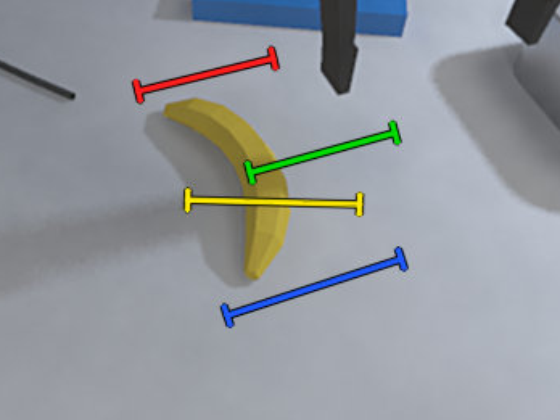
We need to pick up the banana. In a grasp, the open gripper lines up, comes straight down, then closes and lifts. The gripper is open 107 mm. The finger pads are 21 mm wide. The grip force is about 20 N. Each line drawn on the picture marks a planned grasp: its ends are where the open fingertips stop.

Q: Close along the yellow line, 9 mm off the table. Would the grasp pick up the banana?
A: Yes.
